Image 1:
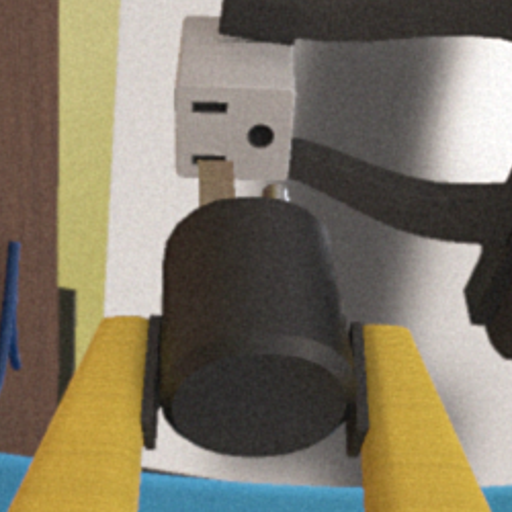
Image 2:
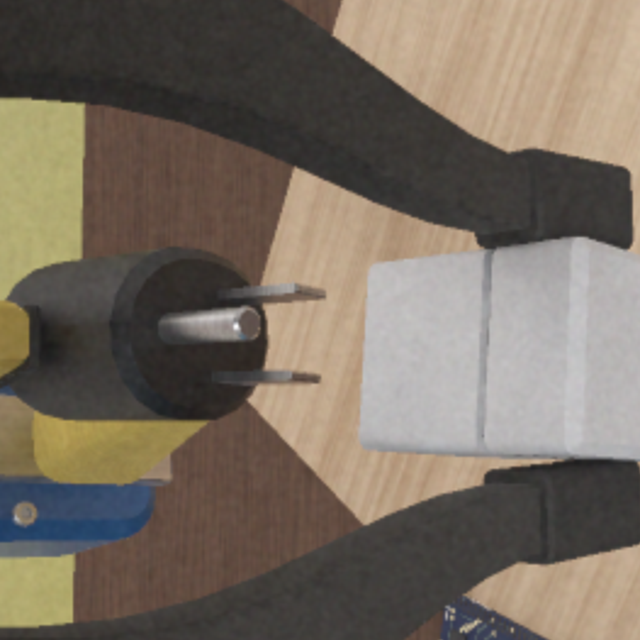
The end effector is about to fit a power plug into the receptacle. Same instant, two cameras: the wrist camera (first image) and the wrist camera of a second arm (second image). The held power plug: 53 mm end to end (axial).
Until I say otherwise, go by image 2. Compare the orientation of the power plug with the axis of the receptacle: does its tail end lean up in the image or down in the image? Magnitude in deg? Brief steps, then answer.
Tip at (282, 329)
50 mm back along its center line: (83, 341)
If it were straight, that would be at (98, 344)
The difference has a component of 3.7 px up in the image
At about 5.91 px/mm, that's 3.7 / 5.91 = 0.6 mm
Its tail end leans asin(0.6 / 50) = 1° that way, so its tip points down in the image
Answer: Up, 1 degree
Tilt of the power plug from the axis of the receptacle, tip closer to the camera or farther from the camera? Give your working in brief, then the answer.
Tip at (282, 329)
50 mm back along its center line: (83, 341)
If it were straight, that would be at (98, 344)
The difference has a component of 14.3 px closer to the camera
At about 5.54 px/mm, that's 14.3 / 5.54 = 2.6 mm
Its tail end leans asin(2.6 / 50) = 3° that way, so its tip points farther from the camera
Answer: Farther
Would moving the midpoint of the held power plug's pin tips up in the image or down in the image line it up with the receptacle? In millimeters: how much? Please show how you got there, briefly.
Tip at (282, 329), receptacle at (435, 365)
Gap along the axis ≈ 29.4 mm
Pushed straight in, it lands at (427, 316)
Its miss has a component of 49.6 px up in the image
Scale that way ≈ 7.85 px/mm
Offset = 49.6 / 7.85 = 6.3 mm
Answer: Down, 6.3 mm
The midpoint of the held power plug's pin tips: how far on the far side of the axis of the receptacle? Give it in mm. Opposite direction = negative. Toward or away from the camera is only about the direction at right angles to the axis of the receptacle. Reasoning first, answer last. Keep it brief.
Image 2: tip at (282, 329), receptacle at (435, 365)
Image 1: tip at (242, 192), receptacle at (233, 135)
Let g be the gap along the axis, d the offset away from image 2's camera, and s the offset downward in image 2
s ≈ -6.3 mm
In image 2 it looks 21.6 mm out along the axis: 0.71 g - 0.7 d - 0.02 s = 21.6
In image 1 it looks 2.0 mm across the axis (right is positive): -0.98 d - 0.18 s = 2.0
Solving: g = 29.4 mm, d = -0.9 mm
Answer: -0.9
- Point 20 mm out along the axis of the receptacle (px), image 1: (231, 190)
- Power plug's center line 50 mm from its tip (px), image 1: (257, 392)
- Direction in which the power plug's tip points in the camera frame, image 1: [-0.03, -0.74, 0.67]
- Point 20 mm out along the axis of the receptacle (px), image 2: (332, 370)
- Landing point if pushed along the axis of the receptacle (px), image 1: (243, 109)
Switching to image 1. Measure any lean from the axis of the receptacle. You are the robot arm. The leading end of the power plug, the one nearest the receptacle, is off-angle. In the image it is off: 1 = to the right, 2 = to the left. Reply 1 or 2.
2
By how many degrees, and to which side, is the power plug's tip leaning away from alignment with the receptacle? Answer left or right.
3 degrees, left
